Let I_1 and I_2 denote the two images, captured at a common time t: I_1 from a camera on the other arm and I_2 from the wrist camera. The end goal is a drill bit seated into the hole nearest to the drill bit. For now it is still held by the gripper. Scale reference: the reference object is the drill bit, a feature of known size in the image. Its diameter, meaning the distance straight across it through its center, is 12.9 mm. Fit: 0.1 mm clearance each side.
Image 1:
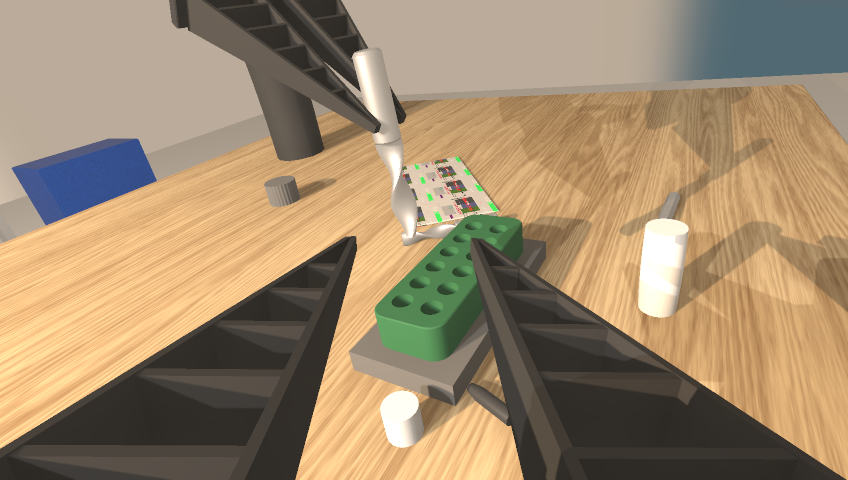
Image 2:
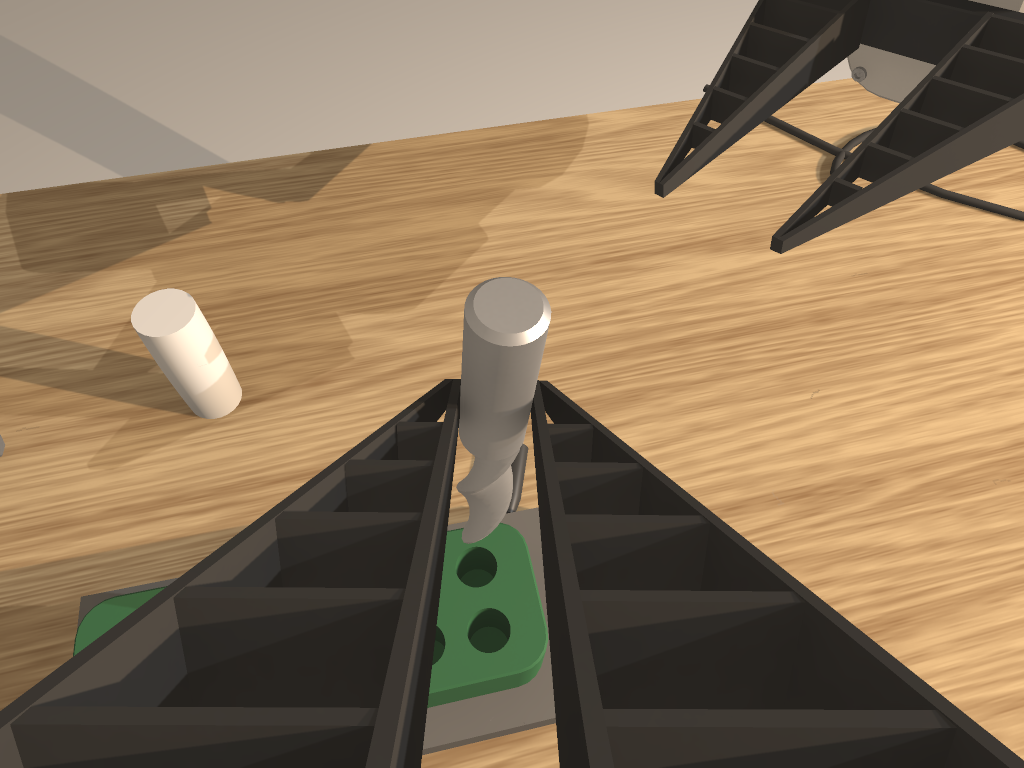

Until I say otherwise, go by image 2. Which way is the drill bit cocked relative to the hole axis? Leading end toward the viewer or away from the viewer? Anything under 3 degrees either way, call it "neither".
neither

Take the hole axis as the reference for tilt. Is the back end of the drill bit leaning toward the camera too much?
Yes

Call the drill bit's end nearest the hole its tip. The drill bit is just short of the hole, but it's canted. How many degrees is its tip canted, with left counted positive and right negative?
+3°

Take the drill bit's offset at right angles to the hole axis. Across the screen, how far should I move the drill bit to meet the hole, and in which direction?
1 mm to the left

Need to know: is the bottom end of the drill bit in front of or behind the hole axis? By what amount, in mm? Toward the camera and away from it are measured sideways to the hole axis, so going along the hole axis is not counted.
5 mm in front

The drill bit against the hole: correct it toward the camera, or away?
away
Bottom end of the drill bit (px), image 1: (410, 232)
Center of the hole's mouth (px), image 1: (431, 307)
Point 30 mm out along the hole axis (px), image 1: (424, 262)
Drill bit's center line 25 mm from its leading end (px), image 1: (399, 188)
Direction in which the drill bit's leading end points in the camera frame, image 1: [0.20, 0.85, 0.48]
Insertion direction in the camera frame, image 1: [0.14, 0.88, 0.46]
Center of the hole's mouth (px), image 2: (476, 566)
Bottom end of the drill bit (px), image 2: (479, 523)
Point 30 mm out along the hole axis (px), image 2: (474, 531)
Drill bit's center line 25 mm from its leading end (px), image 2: (485, 483)
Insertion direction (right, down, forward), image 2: [-0.03, 0.55, 0.84]
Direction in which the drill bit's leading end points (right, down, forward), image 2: [-0.09, 0.53, 0.85]
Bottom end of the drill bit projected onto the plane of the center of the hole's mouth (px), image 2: (481, 581)
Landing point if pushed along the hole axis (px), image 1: (423, 306)
